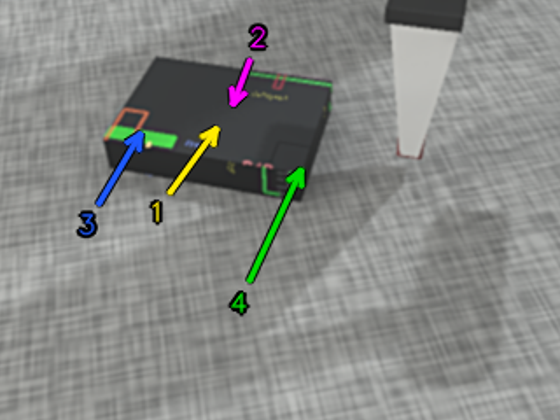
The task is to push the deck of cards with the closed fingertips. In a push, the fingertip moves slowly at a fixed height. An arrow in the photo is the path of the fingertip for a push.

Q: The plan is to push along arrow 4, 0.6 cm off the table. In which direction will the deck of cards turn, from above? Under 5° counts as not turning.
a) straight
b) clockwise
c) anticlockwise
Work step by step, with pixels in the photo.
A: The push goes from (249, 280) to (301, 170).
In the photo, it goes mostly up.
The center of mass is at (223, 124). Projected to the push's height, it's at (223, 129).
The push's line passes right of the center of mass.
Pushing up, right of the center of mass, turns it counterclockwise.
Answer: c
